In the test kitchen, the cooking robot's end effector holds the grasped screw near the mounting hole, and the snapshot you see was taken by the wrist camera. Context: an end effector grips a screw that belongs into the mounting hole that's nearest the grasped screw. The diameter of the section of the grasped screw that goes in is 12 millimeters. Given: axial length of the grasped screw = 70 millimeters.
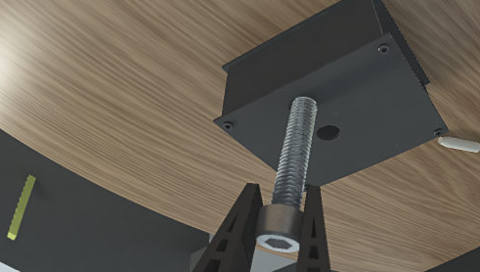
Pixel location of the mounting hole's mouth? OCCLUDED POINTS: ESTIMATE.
(301, 106)
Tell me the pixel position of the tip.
(305, 104)
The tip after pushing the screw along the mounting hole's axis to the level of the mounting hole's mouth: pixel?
(305, 102)
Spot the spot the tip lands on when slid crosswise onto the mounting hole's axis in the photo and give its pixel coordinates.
(301, 107)
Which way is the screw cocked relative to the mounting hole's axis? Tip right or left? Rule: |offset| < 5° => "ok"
Right
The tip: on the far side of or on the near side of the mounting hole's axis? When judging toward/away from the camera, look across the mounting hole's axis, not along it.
Near side
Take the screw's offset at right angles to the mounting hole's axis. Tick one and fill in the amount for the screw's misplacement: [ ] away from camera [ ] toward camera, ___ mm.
Toward camera, 2.3 mm
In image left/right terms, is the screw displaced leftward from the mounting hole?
No
